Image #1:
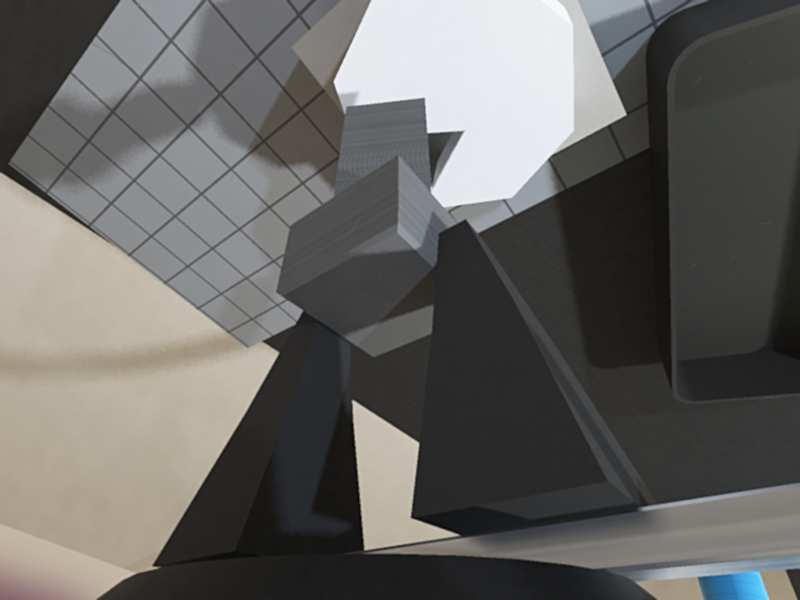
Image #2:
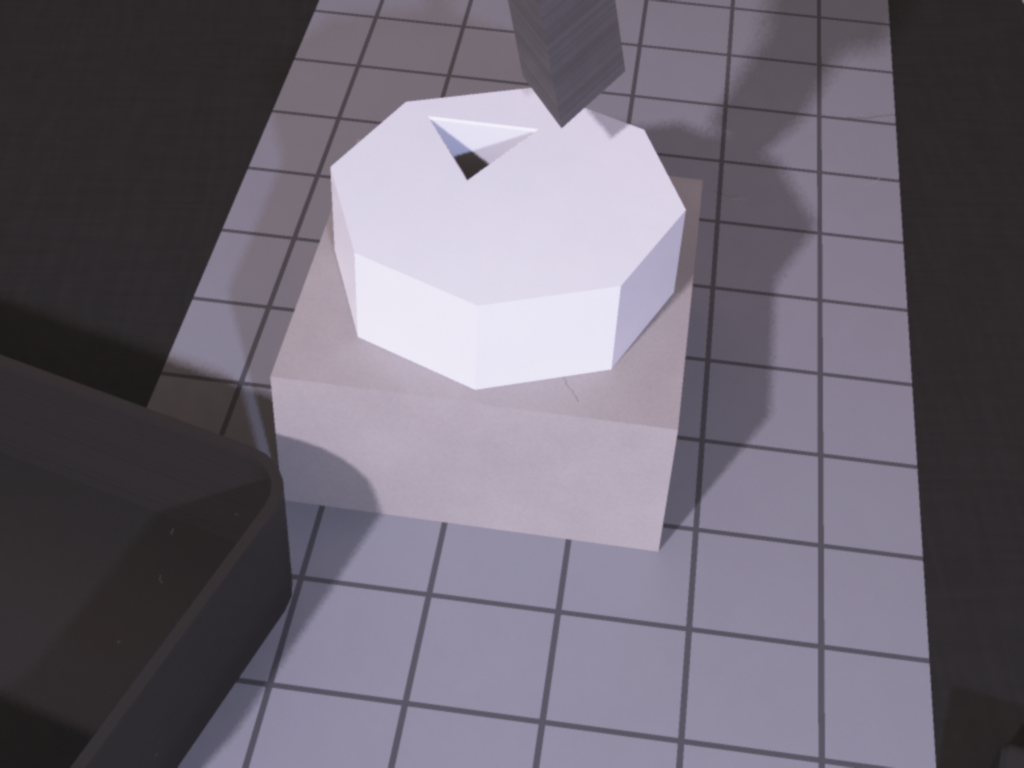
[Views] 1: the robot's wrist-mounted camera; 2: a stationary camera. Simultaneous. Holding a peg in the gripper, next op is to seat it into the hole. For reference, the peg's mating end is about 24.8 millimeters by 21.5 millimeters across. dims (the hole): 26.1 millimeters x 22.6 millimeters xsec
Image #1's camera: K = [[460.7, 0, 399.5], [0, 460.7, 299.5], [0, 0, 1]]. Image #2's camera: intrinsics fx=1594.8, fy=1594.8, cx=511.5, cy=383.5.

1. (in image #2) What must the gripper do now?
Swing the peg's tail end 12° to the right, pivoting on its tip. Move the peg 21.6 mm to the left and 3.8 mm further from the camera. Then guide it straight in.
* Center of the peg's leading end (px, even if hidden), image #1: x=388, y=121
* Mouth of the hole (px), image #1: x=428, y=153
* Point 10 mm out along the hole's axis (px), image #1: x=425, y=165
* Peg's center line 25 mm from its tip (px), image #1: x=387, y=167
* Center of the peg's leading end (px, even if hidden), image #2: x=570, y=95
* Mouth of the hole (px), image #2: x=477, y=141
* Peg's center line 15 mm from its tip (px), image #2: x=561, y=41
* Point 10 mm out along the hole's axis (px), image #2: x=478, y=107
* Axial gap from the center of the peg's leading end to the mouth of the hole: 17.3 mm
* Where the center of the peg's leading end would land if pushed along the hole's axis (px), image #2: x=565, y=155
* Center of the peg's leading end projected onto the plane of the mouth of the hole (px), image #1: x=397, y=101
